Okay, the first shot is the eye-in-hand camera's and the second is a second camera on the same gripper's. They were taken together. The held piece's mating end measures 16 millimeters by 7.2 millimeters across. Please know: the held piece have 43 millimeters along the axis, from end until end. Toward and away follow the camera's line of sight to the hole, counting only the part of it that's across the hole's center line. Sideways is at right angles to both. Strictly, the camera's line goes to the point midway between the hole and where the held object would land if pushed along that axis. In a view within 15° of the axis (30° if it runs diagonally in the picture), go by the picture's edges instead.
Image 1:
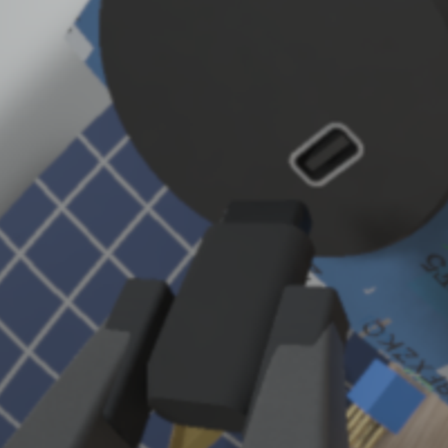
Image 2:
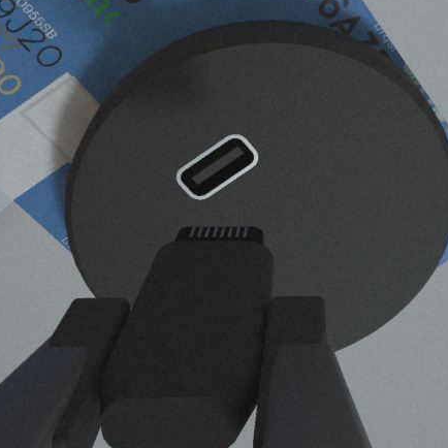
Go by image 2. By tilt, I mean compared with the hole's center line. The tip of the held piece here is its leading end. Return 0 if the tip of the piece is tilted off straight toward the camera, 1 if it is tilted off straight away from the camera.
1
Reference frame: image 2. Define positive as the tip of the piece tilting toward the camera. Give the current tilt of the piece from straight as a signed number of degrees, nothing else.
-6
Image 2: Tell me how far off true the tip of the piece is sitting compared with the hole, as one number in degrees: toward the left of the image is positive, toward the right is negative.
-6°
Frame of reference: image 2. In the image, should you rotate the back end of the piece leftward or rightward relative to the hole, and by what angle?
Rightward, 6°
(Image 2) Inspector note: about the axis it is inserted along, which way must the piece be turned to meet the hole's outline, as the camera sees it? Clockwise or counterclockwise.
counterclockwise
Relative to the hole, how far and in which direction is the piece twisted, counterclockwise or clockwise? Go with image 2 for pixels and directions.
It's twisted 36° clockwise.
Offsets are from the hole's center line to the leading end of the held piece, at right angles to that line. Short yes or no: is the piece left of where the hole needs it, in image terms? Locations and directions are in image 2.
No
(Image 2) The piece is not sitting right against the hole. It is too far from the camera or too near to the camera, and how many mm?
Too far from the camera, by 2 mm.
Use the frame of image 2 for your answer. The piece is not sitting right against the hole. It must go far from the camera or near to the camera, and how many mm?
Near to the camera, by 2 mm.
